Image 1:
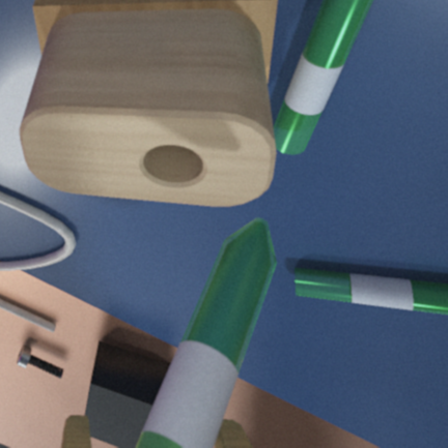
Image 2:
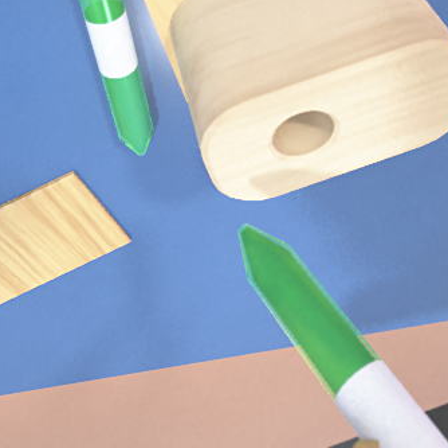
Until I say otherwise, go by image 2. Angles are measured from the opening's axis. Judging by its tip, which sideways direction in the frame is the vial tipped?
Left
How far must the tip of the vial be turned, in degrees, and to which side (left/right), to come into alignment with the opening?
18 degrees, right
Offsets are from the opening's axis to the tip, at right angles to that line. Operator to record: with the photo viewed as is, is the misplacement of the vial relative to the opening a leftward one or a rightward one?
Leftward
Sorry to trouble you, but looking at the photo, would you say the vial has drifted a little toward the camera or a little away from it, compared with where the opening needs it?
away
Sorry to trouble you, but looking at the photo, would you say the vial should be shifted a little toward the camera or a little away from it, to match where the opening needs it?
toward
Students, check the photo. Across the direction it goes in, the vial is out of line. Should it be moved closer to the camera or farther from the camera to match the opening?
Closer
